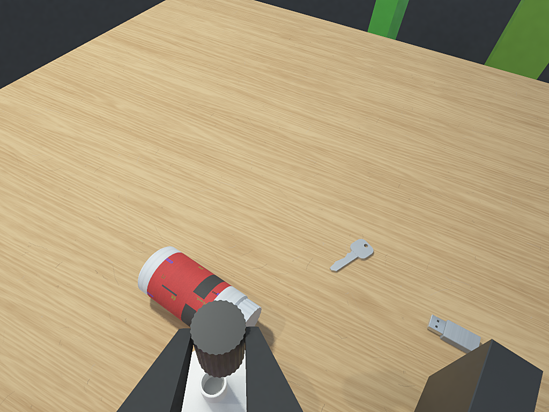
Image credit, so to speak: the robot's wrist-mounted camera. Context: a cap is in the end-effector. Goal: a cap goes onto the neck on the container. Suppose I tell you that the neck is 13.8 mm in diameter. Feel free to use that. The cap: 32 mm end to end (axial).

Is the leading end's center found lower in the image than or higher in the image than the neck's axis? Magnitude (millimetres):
4.0 mm higher

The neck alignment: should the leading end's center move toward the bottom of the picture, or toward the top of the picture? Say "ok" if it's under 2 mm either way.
Down

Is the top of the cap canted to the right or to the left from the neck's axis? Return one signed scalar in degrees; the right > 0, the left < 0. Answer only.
1

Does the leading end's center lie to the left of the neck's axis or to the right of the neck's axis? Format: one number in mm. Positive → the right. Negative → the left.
5.4

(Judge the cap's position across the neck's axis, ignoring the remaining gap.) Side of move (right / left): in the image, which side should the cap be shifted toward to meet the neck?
Left
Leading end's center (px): (221, 352)
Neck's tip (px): (212, 382)
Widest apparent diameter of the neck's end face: 31 px
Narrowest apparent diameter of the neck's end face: 27 px
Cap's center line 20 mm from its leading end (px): (219, 336)
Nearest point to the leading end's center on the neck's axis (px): (207, 362)
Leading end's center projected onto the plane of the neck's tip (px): (224, 373)
